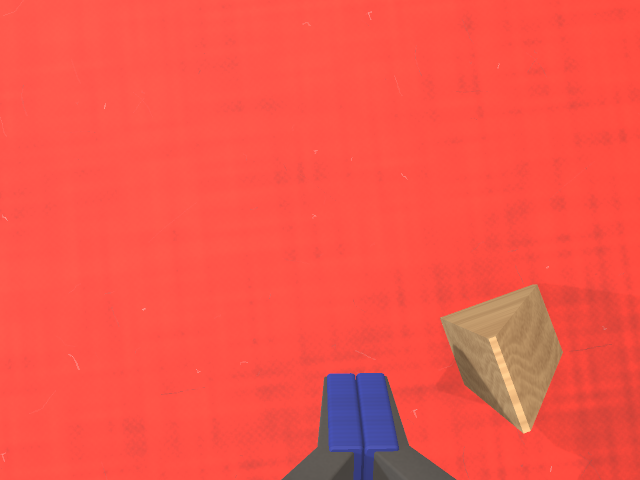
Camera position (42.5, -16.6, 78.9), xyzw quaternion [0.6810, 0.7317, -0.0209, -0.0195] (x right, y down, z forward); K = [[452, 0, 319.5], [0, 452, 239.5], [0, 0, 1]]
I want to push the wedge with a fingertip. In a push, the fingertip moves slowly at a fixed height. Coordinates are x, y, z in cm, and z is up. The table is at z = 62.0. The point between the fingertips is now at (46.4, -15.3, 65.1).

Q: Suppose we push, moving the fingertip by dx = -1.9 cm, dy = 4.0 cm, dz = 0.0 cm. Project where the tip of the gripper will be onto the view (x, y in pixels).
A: (492, 341)

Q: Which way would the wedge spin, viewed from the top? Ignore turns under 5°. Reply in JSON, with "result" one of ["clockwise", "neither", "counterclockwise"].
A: {"result": "clockwise"}

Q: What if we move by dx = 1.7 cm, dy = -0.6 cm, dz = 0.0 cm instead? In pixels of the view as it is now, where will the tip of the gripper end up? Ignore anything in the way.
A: (331, 453)

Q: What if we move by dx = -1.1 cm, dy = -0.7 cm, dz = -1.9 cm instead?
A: (331, 347)

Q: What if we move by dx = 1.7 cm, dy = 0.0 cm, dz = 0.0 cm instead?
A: (351, 455)

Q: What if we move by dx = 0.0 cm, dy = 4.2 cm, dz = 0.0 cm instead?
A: (495, 407)

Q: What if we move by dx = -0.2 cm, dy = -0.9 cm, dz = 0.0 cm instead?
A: (325, 389)

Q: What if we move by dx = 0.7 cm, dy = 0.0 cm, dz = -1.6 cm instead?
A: (349, 405)

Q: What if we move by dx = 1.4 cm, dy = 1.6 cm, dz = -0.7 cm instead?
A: (401, 441)
